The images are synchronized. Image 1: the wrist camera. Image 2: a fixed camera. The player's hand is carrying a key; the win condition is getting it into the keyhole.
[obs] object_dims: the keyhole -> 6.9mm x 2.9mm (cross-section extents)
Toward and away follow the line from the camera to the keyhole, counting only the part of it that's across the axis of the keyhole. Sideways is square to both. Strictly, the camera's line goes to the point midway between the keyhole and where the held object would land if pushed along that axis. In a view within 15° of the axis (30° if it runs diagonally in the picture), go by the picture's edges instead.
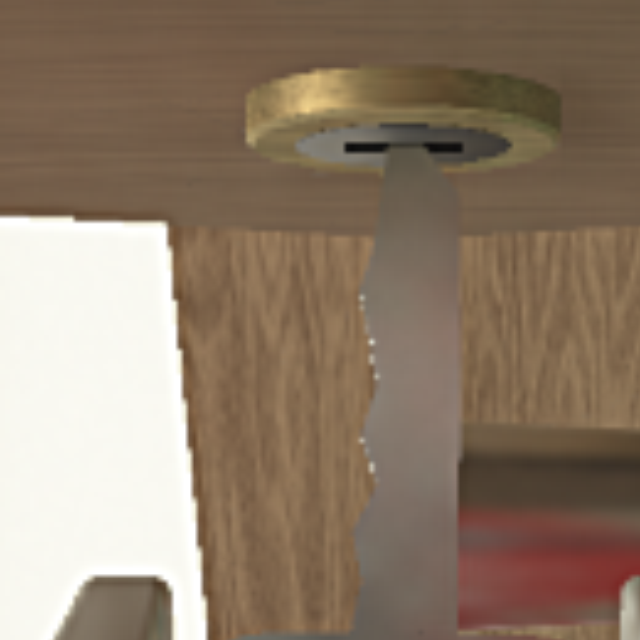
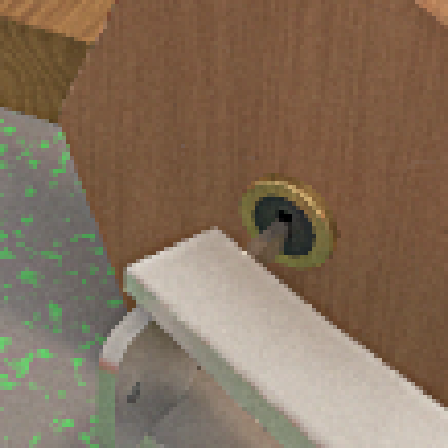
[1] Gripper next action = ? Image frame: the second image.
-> It's lined up and straight, so guide it straight in.
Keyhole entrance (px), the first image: (403, 145)
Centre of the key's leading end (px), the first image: (404, 148)
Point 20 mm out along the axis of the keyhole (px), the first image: (403, 489)
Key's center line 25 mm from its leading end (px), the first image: (400, 580)
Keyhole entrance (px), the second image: (284, 226)
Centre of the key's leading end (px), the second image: (283, 227)
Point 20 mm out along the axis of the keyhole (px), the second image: (222, 290)
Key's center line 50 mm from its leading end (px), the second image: (118, 395)
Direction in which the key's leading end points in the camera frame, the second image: [0.59, -0.49, 0.64]
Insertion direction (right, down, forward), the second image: [0.59, -0.50, 0.63]
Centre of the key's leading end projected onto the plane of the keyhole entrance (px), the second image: (283, 226)
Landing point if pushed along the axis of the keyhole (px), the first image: (404, 146)
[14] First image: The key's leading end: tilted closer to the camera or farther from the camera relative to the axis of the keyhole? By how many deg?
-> 0°
